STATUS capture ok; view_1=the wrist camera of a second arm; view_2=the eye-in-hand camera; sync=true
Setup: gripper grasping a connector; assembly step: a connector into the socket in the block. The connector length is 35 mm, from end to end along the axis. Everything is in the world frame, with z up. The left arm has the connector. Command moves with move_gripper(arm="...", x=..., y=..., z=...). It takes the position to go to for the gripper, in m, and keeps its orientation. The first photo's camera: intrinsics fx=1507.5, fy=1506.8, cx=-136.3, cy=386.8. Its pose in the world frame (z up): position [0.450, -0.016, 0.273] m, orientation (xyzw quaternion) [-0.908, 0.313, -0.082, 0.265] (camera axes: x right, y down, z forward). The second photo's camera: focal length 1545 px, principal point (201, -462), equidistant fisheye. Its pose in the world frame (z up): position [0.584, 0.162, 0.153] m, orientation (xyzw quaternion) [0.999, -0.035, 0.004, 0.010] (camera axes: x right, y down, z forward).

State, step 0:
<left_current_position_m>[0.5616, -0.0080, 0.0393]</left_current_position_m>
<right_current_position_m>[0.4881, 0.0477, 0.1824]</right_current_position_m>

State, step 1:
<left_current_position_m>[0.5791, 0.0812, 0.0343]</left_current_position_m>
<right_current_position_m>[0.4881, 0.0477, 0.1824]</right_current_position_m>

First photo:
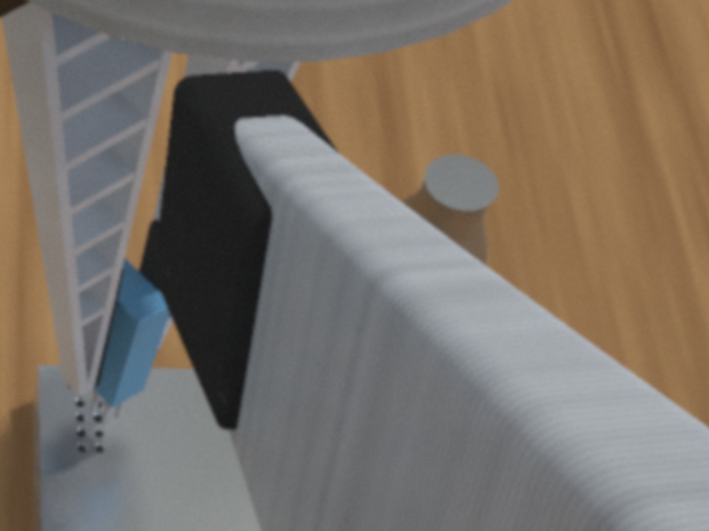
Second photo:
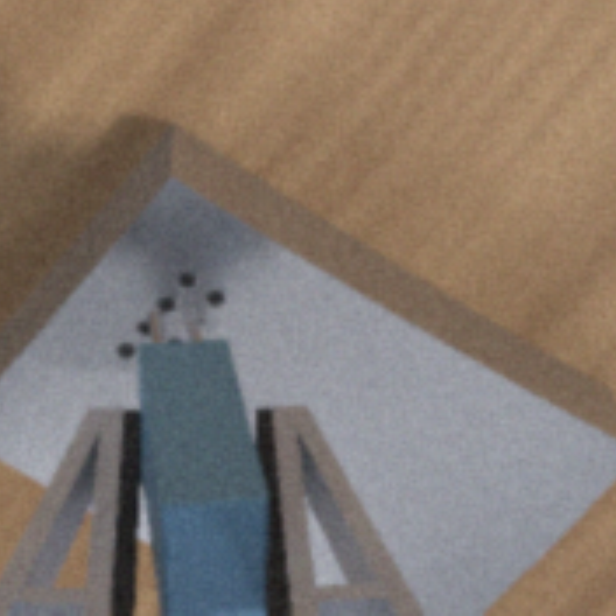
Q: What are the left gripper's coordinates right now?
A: [0.5791, 0.0812, 0.0343]
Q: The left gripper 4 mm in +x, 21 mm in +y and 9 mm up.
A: move_gripper(arm="left", x=0.5831, y=0.1022, z=0.0433)
